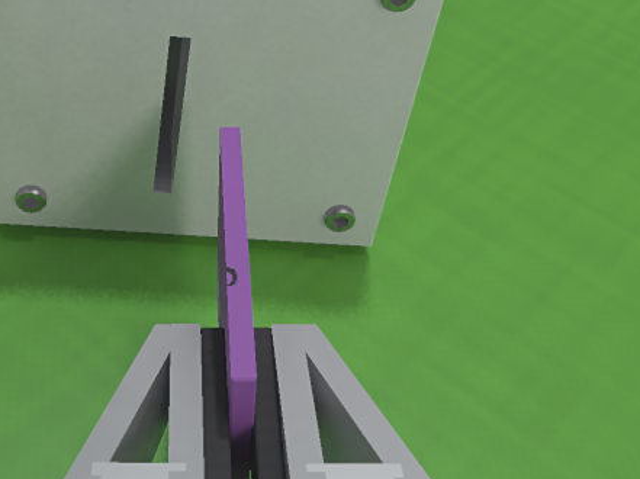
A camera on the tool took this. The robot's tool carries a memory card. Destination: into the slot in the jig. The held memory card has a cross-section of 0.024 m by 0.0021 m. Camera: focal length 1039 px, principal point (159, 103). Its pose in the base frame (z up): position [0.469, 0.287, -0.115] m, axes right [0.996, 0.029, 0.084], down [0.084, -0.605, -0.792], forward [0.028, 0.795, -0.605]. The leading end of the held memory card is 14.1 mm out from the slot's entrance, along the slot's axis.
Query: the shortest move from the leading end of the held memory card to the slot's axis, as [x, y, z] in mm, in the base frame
[-6.4, -0.2, 0.9]

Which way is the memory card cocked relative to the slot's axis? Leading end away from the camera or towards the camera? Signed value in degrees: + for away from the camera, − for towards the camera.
-2

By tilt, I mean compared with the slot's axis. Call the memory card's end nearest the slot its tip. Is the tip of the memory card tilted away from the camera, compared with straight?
No

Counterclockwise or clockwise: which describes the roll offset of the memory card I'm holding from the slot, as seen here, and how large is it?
Counterclockwise, 6°.

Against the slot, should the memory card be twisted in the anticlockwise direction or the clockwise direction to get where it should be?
clockwise

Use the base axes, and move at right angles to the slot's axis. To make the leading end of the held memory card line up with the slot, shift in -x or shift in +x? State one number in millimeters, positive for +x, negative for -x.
-6

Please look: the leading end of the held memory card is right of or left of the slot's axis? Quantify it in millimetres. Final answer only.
6 mm right

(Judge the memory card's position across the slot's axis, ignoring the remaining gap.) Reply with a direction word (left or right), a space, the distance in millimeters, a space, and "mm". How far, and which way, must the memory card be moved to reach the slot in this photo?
left 6 mm

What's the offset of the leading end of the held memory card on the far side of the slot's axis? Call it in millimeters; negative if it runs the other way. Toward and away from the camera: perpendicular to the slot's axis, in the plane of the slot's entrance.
2

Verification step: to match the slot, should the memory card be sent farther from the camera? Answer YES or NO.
NO

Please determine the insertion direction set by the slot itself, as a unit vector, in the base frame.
[-0.03, 1.00, 0.00]

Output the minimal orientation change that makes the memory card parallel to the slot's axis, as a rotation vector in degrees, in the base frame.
[-2, 0, 1]

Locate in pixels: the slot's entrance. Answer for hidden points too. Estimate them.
(170, 119)

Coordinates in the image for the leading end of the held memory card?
(227, 207)

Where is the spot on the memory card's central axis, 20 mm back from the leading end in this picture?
(234, 351)

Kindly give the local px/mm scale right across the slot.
8.1

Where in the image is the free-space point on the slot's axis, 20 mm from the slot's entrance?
(172, 234)

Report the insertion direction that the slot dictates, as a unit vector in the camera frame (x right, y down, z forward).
[0.00, -0.61, 0.79]

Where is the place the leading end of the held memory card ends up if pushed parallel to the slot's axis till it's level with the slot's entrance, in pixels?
(221, 128)

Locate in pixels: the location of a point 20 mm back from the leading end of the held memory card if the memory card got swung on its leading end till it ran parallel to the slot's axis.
(237, 348)

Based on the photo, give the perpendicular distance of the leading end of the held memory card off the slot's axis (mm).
6
